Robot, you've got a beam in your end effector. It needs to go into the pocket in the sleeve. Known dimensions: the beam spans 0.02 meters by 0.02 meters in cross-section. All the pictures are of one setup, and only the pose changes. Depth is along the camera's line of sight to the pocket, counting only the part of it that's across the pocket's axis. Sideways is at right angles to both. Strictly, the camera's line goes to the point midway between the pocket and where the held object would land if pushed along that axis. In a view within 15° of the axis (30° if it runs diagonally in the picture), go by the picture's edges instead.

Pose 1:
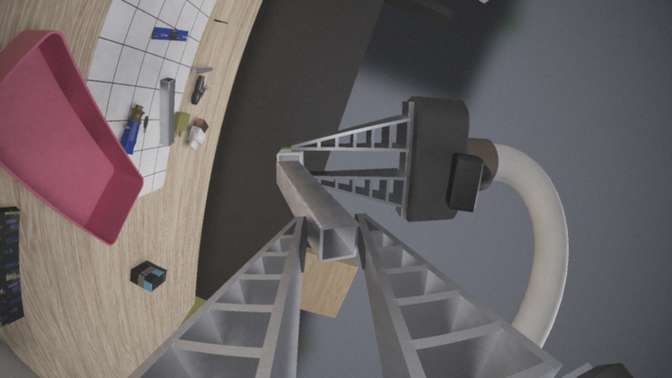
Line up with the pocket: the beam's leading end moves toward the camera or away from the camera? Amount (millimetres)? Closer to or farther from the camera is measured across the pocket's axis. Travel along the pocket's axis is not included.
away, 1.5 mm

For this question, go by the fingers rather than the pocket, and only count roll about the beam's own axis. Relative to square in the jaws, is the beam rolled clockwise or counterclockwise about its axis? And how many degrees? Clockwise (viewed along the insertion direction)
clockwise, 6°

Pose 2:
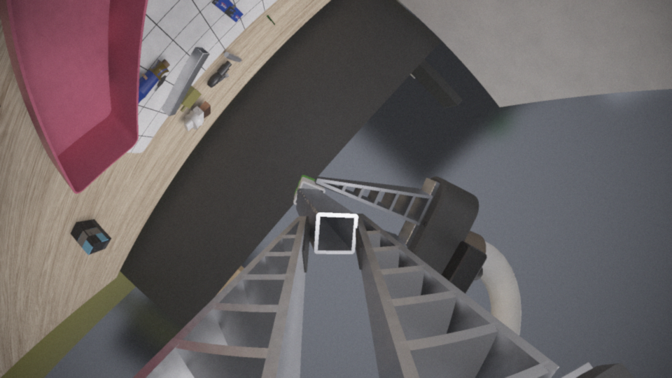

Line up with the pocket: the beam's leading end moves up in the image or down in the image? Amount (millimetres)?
up, 0.3 mm

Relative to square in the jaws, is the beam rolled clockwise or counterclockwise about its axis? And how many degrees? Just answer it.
clockwise, 7°

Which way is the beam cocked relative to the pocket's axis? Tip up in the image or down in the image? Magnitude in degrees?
down, 7°

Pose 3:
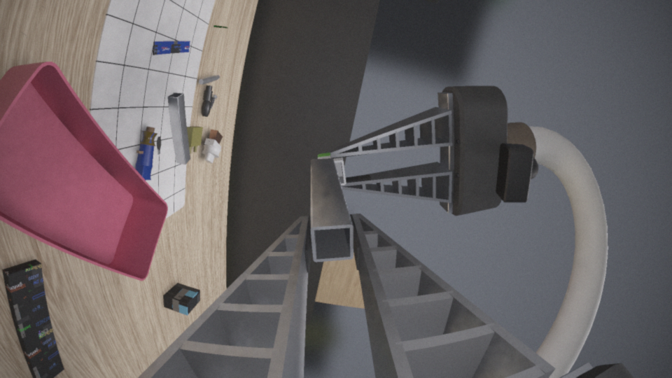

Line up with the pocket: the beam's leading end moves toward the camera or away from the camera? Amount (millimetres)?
away, 5.5 mm

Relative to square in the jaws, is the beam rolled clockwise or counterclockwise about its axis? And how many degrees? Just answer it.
0°

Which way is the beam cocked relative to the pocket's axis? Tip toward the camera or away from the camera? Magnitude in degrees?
0°
